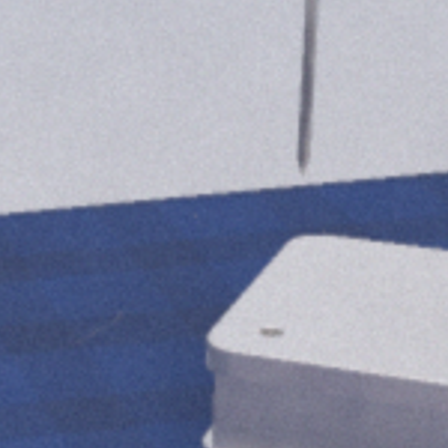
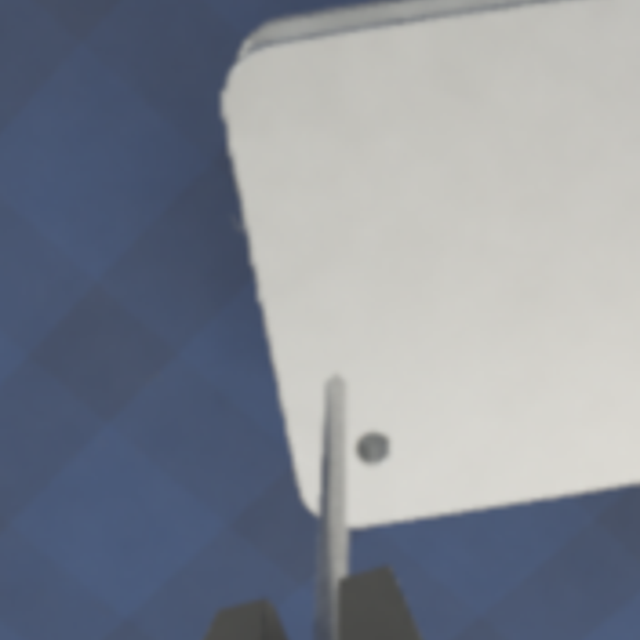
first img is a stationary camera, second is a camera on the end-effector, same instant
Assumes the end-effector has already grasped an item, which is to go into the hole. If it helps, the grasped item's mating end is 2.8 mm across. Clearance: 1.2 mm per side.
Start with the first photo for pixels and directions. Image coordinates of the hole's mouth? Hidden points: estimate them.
(270, 331)
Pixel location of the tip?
(302, 176)
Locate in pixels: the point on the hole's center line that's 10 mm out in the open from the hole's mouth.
(273, 288)
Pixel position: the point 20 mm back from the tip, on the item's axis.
(307, 87)
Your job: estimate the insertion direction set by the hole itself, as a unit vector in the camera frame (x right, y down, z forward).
[0.06, 0.90, 0.43]
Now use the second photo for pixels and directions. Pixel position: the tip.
(336, 374)
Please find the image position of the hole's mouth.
(373, 449)
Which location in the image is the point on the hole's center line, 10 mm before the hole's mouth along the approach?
(375, 480)
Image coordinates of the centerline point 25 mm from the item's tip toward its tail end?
(334, 463)
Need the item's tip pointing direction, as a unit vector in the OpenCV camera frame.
[0.01, -0.35, 0.94]
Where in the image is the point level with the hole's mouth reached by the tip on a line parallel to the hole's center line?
(336, 300)
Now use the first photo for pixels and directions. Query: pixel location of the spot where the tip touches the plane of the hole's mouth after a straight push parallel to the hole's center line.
(295, 291)
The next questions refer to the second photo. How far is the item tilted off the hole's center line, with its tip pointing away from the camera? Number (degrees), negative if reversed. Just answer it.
1
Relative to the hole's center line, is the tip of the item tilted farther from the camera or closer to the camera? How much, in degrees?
1 degree farther
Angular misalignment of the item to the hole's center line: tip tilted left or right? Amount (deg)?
1 degree right
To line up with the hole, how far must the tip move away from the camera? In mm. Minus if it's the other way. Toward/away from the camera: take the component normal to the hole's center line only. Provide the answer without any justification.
23.4
